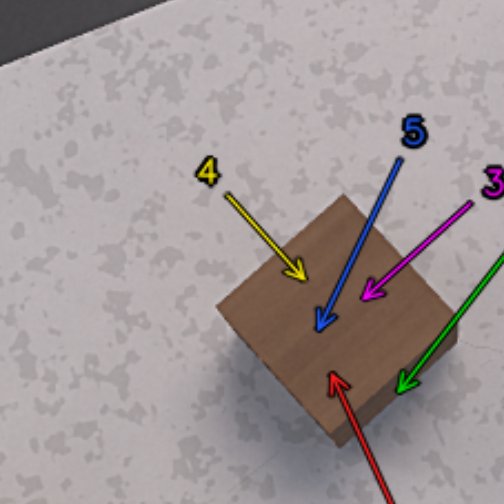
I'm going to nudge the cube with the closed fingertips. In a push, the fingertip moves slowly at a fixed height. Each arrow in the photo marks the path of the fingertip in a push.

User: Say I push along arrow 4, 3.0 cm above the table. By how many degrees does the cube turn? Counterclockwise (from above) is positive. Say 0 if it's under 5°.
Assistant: 0
